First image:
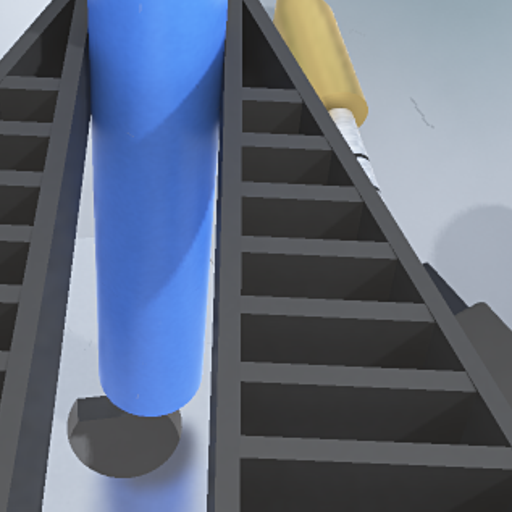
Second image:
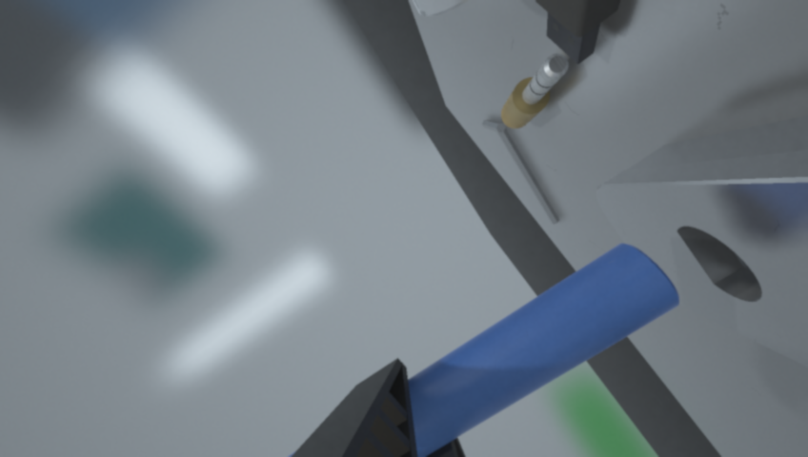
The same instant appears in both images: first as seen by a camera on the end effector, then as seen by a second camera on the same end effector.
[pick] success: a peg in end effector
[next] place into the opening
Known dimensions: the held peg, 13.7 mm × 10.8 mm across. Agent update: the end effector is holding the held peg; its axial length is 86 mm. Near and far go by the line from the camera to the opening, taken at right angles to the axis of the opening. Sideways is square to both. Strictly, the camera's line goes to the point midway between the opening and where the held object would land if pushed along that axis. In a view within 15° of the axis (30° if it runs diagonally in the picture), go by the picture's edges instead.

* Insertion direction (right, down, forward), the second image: [0.80, -0.57, -0.15]
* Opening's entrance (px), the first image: (124, 425)
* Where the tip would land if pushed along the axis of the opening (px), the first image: (149, 409)
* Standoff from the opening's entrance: 9.0 mm
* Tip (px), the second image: (649, 272)
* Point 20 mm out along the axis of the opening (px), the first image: (124, 339)
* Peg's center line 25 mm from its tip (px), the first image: (152, 255)
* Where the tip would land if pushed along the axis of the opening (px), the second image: (695, 244)
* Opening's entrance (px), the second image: (714, 263)
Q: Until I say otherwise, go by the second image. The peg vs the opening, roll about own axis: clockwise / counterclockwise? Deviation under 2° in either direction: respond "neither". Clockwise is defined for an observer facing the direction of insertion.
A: Clockwise
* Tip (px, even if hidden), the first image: (150, 372)
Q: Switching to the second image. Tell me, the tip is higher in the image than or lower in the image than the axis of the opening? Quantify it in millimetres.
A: 4.1 mm higher
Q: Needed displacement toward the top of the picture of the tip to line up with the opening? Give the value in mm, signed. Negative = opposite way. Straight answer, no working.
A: -4.1
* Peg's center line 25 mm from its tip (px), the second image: (531, 345)
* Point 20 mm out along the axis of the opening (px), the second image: (611, 324)
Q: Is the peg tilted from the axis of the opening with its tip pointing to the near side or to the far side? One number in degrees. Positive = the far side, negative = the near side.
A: 0
